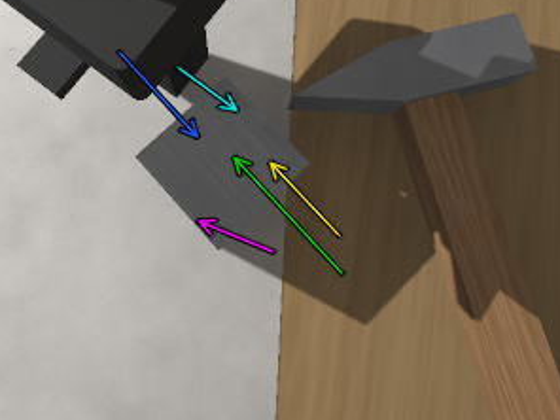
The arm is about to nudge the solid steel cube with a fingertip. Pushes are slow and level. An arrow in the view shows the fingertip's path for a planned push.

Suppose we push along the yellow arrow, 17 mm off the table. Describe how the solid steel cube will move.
It slides, and turns counterclockwise by about 20° (seen from above).
